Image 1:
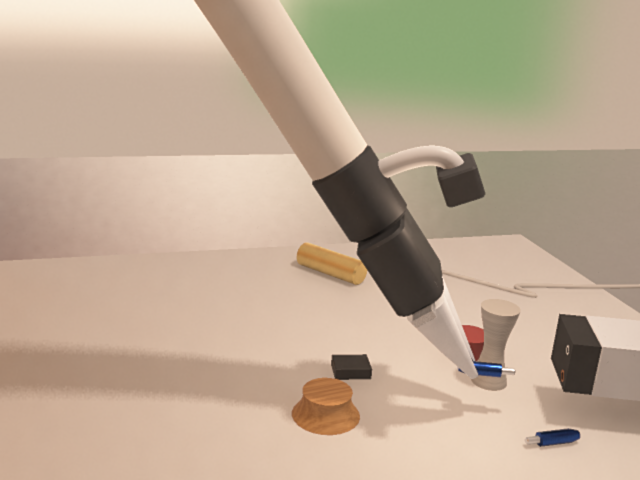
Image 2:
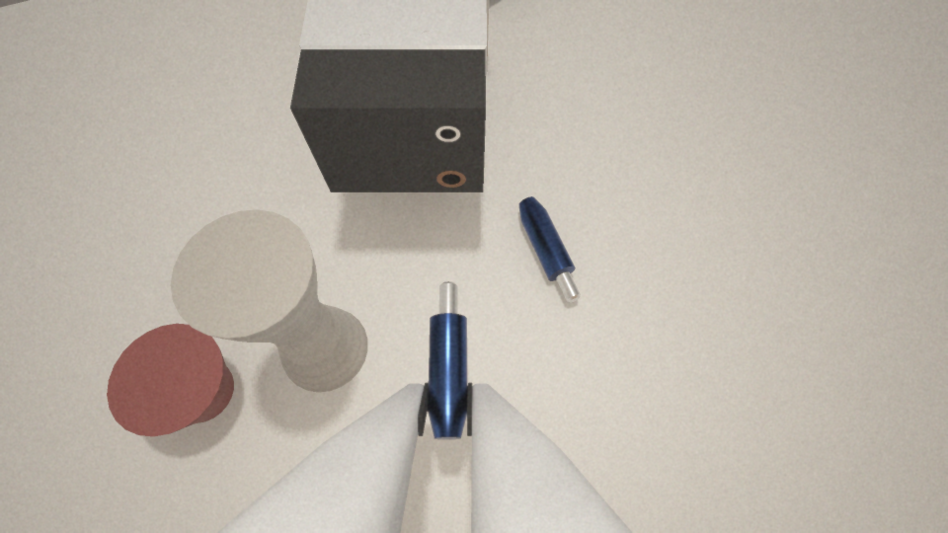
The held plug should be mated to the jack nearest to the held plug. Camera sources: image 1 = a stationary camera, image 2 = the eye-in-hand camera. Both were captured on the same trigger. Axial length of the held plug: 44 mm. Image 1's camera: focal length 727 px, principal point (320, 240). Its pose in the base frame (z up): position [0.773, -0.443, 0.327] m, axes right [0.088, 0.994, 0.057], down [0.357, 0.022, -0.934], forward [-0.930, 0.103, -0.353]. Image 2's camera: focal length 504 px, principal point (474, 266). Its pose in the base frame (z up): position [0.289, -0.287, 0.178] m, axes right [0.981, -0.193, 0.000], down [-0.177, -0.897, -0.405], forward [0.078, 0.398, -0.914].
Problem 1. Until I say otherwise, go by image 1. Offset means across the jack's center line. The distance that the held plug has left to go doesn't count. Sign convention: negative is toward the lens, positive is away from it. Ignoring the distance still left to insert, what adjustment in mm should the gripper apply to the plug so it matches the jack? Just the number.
-1
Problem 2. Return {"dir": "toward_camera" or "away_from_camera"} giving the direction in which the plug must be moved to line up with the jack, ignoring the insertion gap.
{"dir": "toward_camera"}
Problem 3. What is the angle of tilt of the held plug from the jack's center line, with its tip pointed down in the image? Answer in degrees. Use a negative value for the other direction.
0
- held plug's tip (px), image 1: (514, 371)
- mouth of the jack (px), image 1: (562, 375)
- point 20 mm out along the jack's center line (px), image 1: (536, 373)
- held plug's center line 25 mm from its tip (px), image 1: (482, 368)
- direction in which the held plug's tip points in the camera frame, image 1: [0.99, 0.08, -0.06]
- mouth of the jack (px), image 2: (451, 179)
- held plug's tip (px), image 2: (448, 283)
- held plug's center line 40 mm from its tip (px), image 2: (447, 422)
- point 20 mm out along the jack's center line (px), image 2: (450, 233)
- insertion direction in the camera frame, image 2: [0.00, -0.91, 0.41]
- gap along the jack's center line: 36 mm
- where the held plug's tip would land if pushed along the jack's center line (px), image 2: (450, 181)
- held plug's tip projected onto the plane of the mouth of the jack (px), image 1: (562, 376)
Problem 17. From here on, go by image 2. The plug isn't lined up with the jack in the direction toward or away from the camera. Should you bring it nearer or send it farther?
Nearer
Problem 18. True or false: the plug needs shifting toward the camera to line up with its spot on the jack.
True
